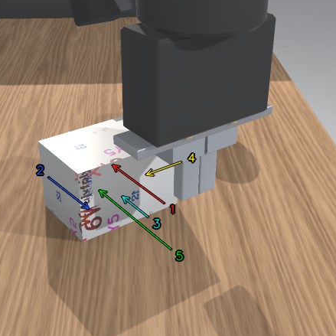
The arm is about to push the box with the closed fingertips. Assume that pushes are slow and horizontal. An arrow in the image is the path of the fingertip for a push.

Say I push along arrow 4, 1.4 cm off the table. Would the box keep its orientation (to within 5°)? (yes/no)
yes
